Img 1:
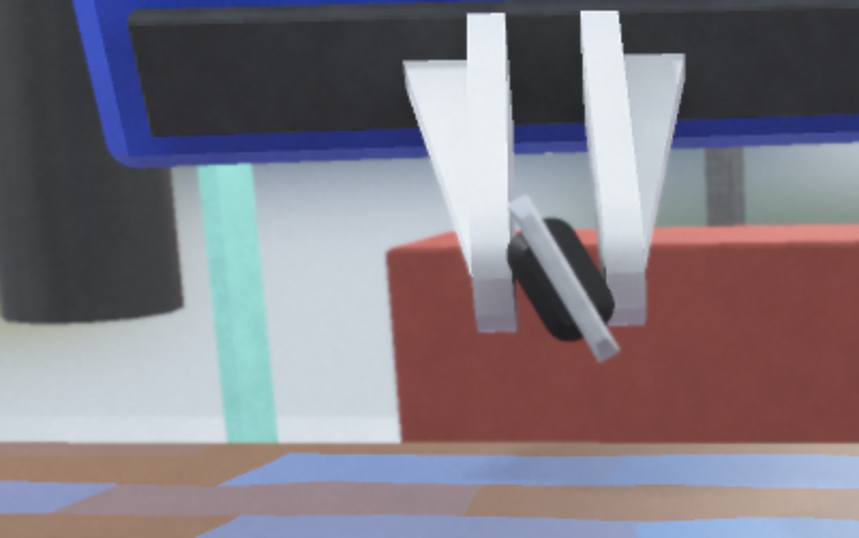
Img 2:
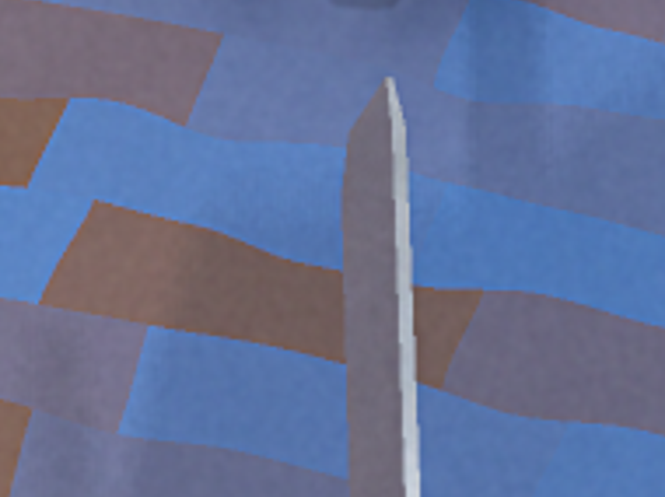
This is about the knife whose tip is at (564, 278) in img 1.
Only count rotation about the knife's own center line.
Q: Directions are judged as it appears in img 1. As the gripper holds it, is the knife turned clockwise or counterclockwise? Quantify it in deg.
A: 28° counterclockwise
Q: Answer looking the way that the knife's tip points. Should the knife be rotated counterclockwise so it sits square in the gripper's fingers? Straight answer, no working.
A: Yes
